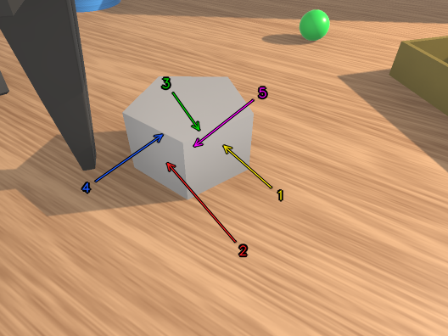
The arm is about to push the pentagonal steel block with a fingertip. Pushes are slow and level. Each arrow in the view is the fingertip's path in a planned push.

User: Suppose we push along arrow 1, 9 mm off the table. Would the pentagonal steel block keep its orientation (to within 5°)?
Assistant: No.
